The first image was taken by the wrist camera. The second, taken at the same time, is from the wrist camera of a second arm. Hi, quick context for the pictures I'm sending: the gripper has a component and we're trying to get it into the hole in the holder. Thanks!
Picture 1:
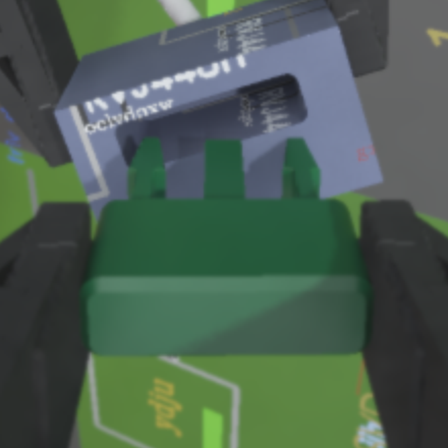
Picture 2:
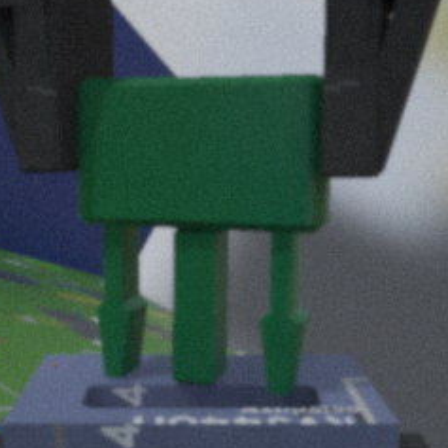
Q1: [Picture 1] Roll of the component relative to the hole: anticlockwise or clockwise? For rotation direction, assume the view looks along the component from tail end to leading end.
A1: Clockwise
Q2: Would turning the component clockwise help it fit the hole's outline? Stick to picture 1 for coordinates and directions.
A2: No.
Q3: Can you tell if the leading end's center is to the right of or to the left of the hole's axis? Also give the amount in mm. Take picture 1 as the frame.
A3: Right, 1.7 mm
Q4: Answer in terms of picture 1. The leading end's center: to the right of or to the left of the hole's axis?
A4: Right
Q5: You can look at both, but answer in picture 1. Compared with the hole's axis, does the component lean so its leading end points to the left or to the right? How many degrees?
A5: 0 deg
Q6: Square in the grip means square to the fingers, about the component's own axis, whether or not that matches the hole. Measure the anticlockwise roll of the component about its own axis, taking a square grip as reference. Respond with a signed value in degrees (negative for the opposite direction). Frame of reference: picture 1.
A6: 0
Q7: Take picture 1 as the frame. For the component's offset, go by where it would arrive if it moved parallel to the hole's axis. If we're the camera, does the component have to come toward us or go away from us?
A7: toward us
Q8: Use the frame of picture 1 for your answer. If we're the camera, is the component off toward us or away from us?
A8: away from us
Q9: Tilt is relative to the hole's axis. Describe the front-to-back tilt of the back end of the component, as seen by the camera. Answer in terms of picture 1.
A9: Leaning away from the camera
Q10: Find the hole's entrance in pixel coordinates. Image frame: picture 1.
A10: (211, 122)
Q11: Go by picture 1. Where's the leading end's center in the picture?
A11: (223, 157)
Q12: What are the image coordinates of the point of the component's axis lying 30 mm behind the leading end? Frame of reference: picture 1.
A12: (226, 290)
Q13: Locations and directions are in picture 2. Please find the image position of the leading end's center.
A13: (200, 377)
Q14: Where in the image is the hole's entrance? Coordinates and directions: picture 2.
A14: (201, 395)
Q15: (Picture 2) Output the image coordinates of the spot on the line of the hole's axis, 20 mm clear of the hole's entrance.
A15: (201, 219)
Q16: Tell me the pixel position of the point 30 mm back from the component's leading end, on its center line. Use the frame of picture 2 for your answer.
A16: (202, 124)
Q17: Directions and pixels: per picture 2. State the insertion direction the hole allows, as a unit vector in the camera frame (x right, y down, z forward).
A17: [0.00, 0.99, 0.15]
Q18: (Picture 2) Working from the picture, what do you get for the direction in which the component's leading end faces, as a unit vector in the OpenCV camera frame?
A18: [-0.01, 0.99, 0.12]
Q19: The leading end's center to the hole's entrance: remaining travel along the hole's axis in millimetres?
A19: 0.2 mm
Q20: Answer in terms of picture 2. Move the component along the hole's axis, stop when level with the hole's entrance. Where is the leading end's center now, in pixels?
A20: (200, 379)
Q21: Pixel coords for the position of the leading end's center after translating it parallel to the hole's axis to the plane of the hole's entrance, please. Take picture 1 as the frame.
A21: (223, 157)
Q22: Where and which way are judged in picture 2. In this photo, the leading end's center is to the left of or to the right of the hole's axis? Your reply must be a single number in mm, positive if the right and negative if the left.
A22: -0.2
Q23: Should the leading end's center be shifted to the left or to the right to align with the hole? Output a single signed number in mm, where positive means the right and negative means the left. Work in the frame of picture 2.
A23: 0.2
